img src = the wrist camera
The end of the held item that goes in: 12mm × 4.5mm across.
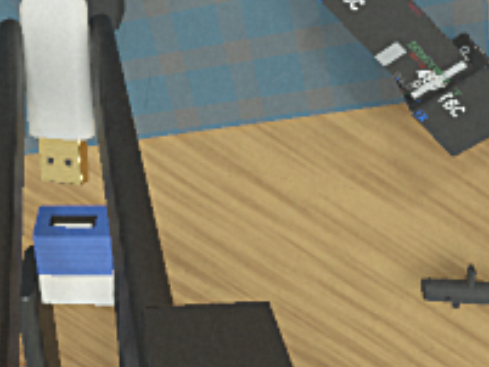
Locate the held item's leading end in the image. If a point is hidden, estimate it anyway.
(65, 180)
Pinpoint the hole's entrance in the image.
(73, 220)
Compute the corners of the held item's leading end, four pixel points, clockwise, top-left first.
(40, 180), (49, 175), (89, 180), (81, 185)
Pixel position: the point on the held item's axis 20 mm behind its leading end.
(59, 104)
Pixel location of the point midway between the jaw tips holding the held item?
(56, 52)
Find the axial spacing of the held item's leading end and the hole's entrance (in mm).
12 mm
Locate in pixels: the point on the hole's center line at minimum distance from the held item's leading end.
(68, 183)
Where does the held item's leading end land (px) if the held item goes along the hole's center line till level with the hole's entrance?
(69, 218)
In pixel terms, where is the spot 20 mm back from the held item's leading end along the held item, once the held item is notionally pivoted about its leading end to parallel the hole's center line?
(57, 113)
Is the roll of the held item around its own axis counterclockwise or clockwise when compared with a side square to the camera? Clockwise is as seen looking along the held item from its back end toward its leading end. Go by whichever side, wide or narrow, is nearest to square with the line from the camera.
Clockwise
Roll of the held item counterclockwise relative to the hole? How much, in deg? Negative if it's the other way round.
-22
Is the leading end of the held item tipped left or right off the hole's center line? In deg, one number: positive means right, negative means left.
-2
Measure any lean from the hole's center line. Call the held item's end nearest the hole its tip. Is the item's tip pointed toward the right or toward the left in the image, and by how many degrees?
Toward the left, 2°
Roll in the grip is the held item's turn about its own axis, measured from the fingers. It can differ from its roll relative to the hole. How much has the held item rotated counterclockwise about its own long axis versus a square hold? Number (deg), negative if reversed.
-31
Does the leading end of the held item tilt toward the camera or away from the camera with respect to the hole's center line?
Toward
